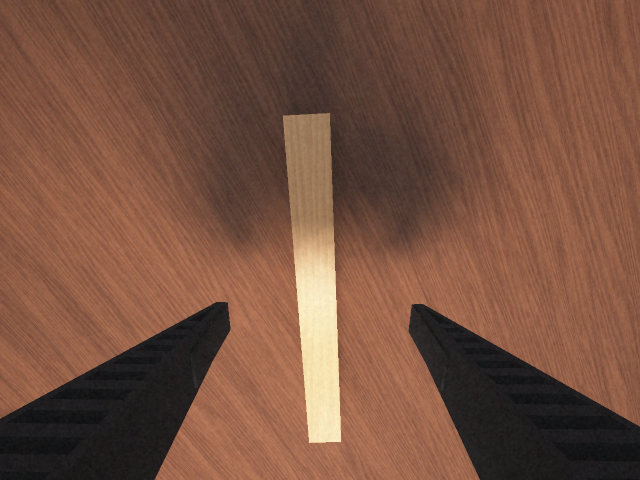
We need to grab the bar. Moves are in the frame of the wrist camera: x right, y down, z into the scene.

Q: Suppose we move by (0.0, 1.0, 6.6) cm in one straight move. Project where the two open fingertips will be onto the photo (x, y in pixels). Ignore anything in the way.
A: (261, 302) and (377, 303)

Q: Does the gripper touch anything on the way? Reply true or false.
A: true
